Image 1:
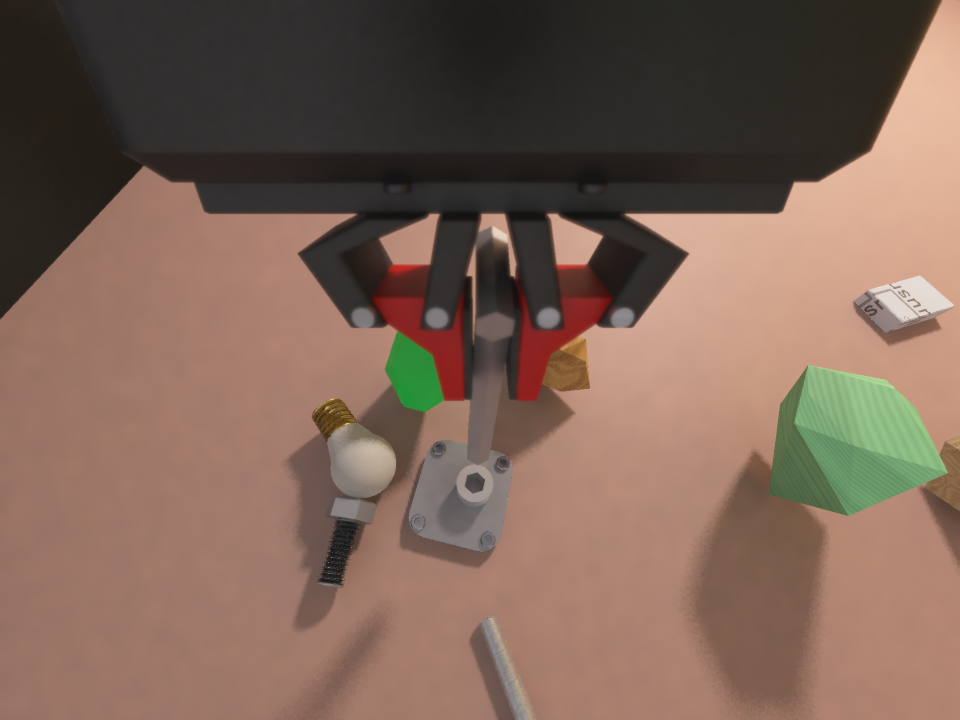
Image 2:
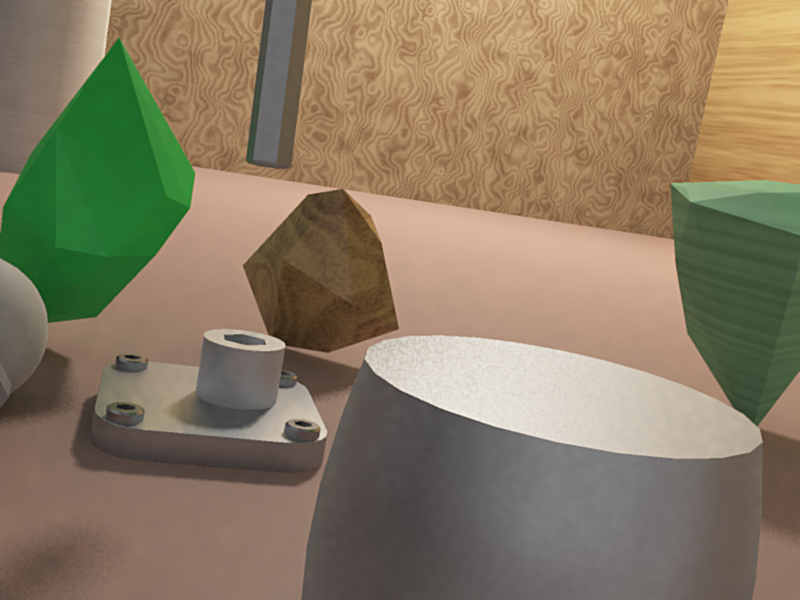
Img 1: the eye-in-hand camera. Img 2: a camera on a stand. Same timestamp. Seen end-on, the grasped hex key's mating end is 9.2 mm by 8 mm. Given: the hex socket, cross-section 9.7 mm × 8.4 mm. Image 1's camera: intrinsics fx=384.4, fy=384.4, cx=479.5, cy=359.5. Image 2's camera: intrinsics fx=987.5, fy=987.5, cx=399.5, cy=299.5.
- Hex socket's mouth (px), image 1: (474, 482)
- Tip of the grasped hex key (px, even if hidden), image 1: (477, 454)
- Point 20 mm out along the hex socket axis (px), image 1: (475, 472)
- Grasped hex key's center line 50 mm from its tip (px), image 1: (486, 376)
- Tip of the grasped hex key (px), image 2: (268, 166)
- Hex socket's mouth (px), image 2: (244, 339)
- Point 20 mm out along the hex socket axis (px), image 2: (259, 242)
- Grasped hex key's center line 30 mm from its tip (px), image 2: (286, 15)
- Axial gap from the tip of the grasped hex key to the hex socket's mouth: 35.1 mm
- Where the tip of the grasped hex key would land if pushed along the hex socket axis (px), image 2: (242, 336)
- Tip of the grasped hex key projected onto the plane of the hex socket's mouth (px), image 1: (475, 476)
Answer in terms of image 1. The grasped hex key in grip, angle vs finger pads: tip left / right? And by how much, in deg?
Left, 3°
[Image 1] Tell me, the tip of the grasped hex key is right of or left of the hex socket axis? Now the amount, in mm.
Right, 0.4 mm
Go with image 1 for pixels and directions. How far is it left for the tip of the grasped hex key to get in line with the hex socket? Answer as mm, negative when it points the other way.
0.4
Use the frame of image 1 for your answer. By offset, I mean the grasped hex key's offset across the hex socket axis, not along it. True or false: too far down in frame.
False
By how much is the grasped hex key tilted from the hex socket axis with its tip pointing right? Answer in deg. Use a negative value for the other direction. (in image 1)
-1
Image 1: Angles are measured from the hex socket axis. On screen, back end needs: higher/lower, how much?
Lower, 8°
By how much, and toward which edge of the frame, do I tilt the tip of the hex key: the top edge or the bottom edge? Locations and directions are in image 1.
8° toward the top edge
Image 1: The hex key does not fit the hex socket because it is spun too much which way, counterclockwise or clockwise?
counterclockwise
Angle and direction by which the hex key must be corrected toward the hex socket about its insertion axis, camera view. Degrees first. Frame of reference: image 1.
13° clockwise
